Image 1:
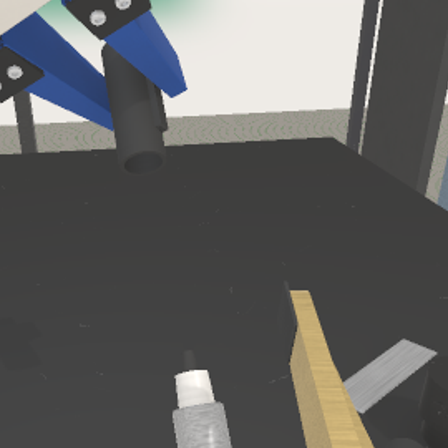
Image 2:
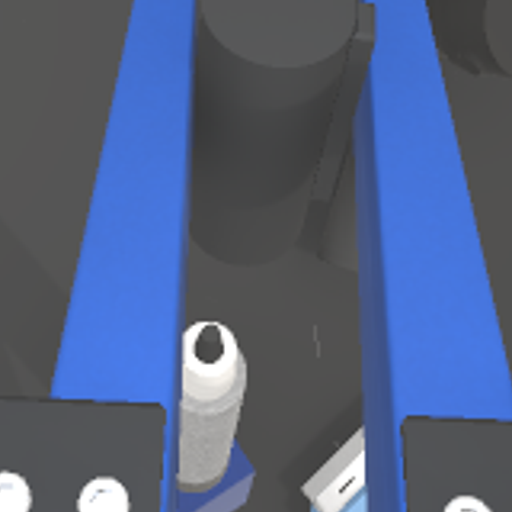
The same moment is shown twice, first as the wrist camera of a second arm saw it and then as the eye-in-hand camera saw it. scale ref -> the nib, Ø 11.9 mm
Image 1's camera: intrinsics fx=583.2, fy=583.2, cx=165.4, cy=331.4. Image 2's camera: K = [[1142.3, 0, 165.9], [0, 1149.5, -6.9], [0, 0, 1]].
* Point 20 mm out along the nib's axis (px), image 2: (218, 286)
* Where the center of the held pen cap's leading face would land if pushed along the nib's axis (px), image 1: (175, 347)
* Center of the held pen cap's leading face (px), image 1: (143, 163)

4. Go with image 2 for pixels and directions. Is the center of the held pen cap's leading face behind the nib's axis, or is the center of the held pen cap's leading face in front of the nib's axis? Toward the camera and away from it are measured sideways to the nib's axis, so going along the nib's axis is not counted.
In front
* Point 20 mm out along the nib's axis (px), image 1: (177, 294)
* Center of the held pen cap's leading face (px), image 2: (243, 211)
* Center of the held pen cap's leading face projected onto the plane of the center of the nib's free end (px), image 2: (212, 385)
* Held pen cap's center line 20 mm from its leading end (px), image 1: (134, 112)
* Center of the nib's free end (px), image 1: (187, 351)
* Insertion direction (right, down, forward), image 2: [-0.03, 0.63, 0.78]
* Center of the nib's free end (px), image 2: (210, 333)
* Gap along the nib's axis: 65.0 mm
